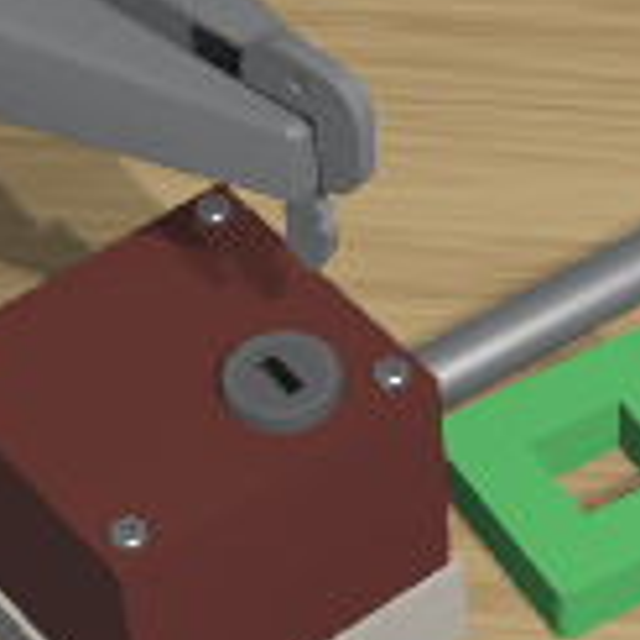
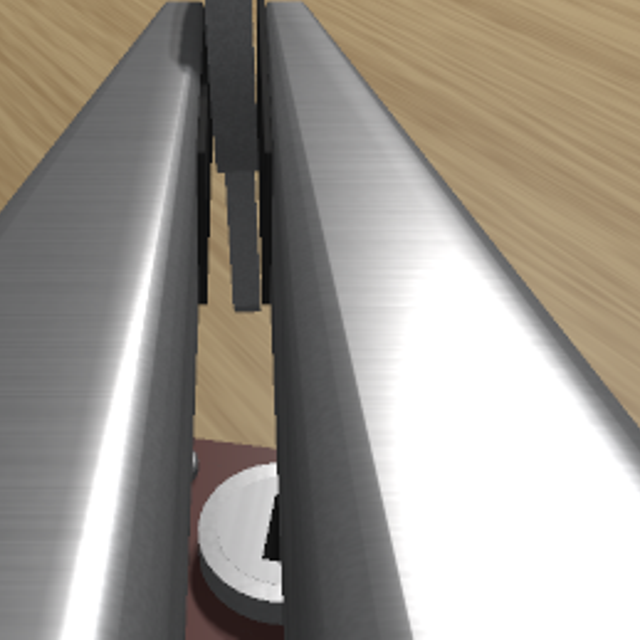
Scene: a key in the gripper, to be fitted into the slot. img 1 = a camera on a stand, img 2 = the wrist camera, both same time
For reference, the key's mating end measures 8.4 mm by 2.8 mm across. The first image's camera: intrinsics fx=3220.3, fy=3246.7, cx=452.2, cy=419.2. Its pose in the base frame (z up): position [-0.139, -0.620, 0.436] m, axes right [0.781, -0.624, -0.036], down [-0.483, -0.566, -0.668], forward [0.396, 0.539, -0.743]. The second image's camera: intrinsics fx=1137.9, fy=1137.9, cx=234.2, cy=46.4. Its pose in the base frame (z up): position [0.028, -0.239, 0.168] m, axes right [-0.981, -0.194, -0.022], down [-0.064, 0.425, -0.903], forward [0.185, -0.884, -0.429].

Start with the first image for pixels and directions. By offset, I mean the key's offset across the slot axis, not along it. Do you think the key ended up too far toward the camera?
Yes
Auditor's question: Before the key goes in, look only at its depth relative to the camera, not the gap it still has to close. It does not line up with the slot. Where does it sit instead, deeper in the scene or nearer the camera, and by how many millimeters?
Nearer the camera, 2 mm
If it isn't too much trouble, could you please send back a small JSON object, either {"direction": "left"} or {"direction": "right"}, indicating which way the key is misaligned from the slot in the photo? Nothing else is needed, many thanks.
{"direction": "right"}
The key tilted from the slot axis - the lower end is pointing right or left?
left
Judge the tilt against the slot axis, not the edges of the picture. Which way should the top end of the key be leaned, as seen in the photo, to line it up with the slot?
Left
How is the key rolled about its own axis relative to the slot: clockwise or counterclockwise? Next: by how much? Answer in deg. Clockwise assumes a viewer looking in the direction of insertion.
counterclockwise, 11°
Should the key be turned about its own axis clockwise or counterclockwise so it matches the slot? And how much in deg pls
clockwise, 11°
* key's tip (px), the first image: (313, 264)
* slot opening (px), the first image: (281, 374)
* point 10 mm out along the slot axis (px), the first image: (276, 330)
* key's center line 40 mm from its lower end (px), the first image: (306, 62)
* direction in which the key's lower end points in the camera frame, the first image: [-0.01, 0.67, 0.74]
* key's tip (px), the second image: (247, 304)
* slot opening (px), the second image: (283, 527)
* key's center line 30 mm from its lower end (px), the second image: (232, 40)
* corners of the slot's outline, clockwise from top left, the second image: (275, 494), (304, 498), (292, 564), (261, 559)
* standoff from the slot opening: 25 mm
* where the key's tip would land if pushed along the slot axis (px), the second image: (251, 484)
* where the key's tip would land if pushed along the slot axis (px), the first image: (324, 380)
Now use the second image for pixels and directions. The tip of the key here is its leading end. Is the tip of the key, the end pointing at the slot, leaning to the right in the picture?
Yes
